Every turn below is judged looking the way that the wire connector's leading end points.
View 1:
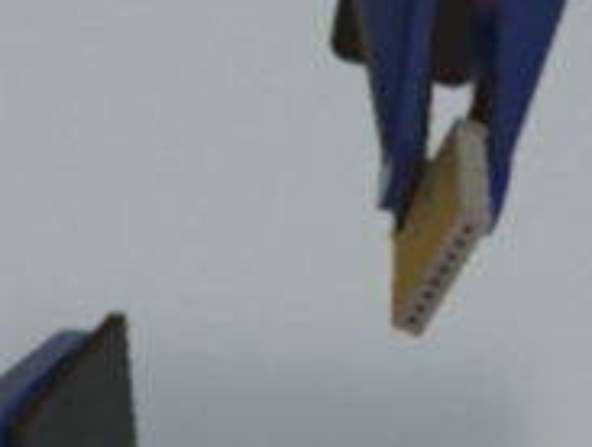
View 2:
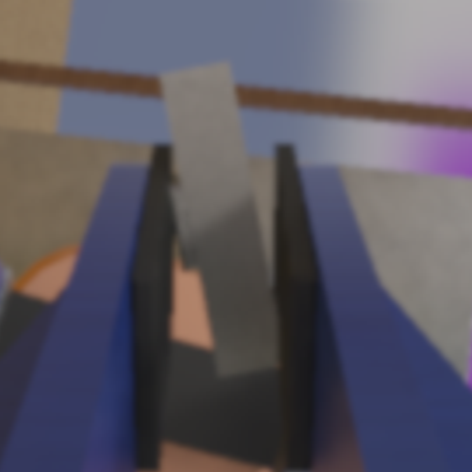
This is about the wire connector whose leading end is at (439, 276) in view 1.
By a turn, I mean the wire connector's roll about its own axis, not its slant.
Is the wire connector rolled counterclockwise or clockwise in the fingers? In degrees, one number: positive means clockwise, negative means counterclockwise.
-10.8
